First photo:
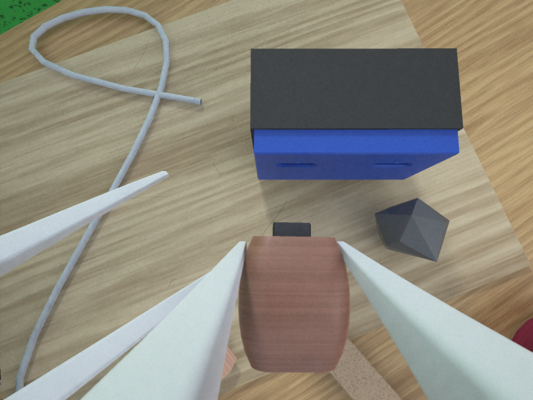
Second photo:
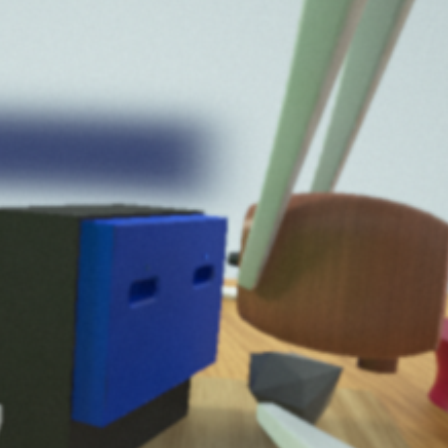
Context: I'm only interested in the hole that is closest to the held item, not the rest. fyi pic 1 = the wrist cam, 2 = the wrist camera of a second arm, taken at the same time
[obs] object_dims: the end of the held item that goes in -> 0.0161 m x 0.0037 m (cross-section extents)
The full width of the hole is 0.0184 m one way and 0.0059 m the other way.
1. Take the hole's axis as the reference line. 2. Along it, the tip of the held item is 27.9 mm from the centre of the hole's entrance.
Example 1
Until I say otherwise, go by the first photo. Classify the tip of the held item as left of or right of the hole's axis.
Left
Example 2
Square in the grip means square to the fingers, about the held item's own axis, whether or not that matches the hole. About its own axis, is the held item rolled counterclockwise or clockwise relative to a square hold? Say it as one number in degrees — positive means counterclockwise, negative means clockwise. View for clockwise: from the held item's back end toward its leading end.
-2.6
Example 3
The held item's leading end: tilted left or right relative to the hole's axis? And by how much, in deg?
Right, 0.9°
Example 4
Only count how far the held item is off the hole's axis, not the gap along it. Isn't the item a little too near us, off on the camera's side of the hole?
Yes
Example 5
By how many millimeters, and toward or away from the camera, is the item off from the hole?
13.2 mm toward the camera.
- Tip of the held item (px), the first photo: [291, 222]
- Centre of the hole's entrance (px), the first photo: [296, 165]
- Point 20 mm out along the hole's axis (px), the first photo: [296, 207]
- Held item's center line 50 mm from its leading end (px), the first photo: [291, 347]
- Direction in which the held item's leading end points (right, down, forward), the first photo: [0.02, -0.99, 0.14]
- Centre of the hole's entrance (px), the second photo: [145, 291]
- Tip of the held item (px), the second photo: [237, 258]
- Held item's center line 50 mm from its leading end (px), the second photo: [429, 283]
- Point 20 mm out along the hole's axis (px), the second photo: [210, 301]
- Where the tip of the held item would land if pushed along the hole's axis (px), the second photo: [142, 246]
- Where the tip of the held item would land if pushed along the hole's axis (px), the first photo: [291, 158]
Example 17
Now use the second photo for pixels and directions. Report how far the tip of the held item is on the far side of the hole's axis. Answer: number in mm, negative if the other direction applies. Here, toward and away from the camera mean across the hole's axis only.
-5.2
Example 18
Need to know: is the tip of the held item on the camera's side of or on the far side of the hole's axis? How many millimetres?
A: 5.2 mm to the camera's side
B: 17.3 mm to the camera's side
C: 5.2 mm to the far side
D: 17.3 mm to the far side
A
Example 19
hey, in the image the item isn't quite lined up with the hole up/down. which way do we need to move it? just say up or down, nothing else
down
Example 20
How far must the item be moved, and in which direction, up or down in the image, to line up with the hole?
12.3 mm down
